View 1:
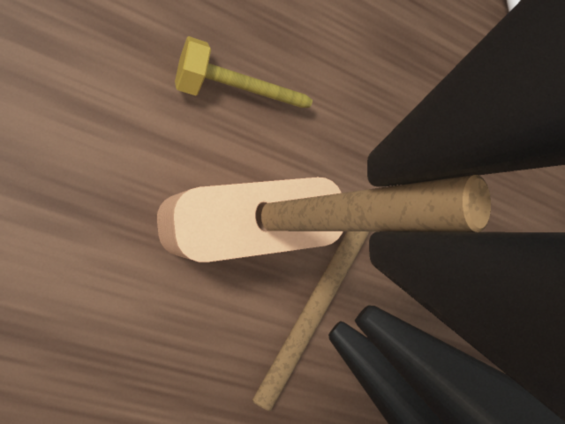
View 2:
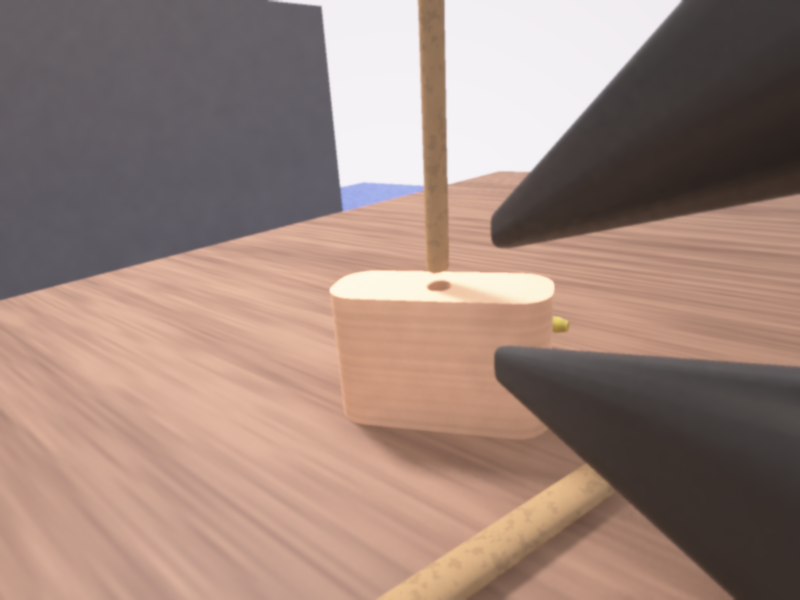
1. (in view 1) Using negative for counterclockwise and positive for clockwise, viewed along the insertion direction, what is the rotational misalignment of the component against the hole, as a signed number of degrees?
+5°
